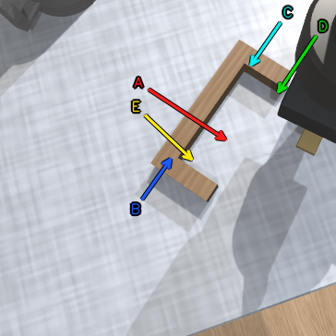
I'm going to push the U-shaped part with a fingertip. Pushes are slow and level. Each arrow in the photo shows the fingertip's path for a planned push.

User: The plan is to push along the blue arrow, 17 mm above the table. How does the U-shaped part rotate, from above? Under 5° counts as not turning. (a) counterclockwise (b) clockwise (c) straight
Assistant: c
